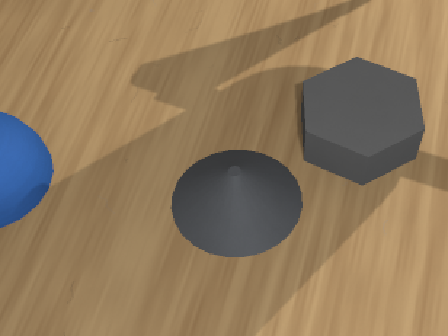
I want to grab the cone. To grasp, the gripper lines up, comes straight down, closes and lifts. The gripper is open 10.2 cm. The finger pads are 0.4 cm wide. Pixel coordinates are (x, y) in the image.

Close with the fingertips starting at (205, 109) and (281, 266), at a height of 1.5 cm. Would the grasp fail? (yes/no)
yes
